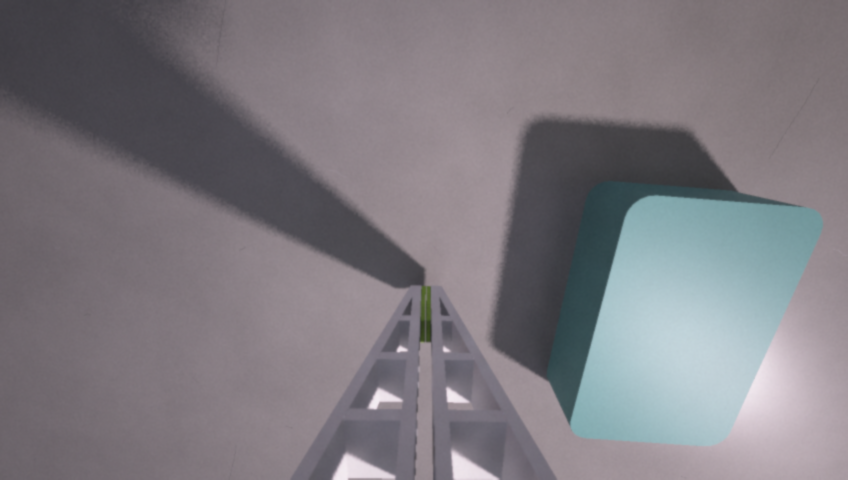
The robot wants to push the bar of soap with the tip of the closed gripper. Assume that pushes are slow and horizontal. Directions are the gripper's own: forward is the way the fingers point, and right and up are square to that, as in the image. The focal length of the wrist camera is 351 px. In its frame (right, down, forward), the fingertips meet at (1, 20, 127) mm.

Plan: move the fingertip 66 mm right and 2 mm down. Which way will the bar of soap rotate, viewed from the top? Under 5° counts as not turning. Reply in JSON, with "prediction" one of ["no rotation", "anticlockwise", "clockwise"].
{"prediction": "no rotation"}
